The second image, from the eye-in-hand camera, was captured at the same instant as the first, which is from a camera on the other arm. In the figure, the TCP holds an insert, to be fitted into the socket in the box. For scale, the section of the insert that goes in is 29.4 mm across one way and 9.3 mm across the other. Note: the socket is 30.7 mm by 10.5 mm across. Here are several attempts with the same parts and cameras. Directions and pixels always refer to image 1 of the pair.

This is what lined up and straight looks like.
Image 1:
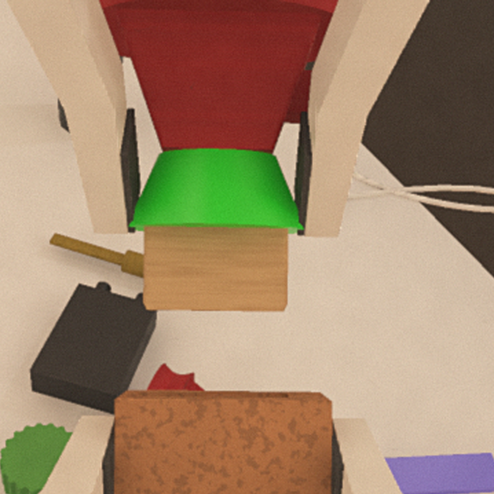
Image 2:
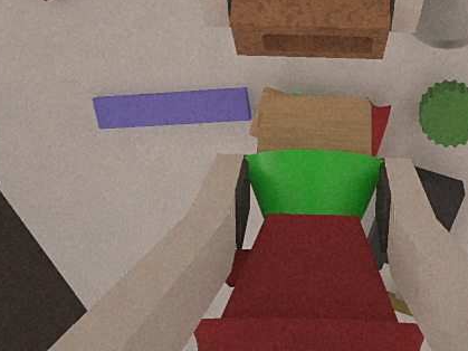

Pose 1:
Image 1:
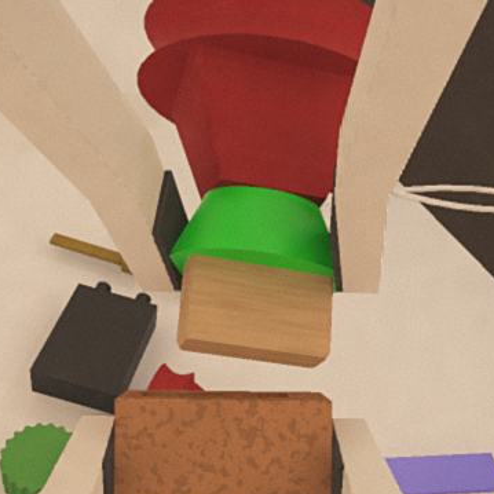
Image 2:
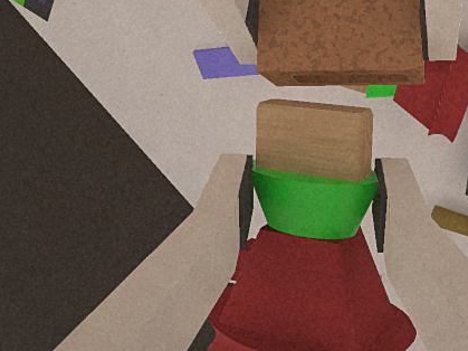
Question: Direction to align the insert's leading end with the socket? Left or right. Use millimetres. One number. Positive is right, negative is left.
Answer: -7.5
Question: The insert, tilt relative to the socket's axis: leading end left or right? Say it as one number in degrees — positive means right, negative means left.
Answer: -3.7
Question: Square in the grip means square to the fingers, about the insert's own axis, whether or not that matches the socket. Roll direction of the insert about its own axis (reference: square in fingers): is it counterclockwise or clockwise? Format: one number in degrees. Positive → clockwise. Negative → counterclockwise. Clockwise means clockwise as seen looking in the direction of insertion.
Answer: -24.1
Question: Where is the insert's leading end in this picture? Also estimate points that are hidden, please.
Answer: (252, 354)
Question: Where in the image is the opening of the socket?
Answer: (214, 394)
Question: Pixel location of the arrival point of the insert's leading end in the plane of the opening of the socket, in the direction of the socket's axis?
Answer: (251, 400)
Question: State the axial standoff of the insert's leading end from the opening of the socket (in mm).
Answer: 9.0 mm

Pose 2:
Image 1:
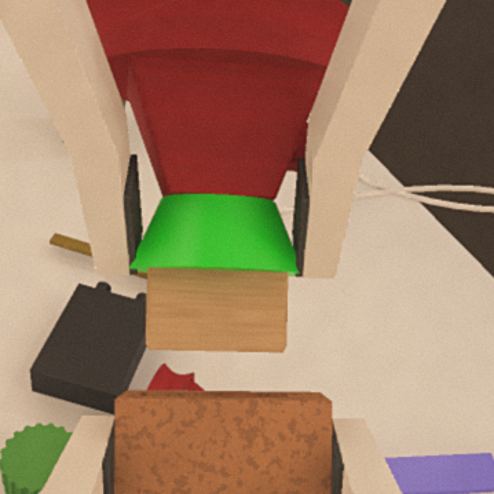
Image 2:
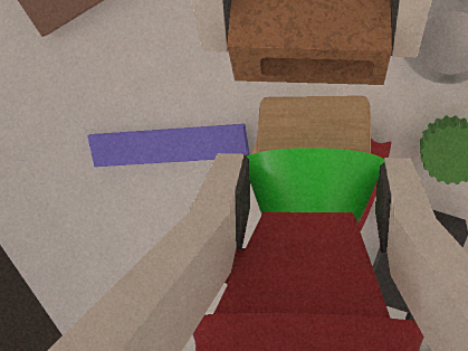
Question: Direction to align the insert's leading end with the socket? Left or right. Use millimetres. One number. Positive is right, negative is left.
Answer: -0.1
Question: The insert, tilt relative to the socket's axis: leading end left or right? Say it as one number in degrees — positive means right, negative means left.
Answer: -0.6
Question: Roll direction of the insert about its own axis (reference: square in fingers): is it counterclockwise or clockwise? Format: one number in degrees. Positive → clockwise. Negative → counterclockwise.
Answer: -7.1
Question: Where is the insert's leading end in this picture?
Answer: (215, 351)
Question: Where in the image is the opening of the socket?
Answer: (214, 394)
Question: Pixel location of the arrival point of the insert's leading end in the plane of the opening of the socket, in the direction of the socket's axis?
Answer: (215, 393)
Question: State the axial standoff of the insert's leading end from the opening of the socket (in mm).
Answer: 8.9 mm
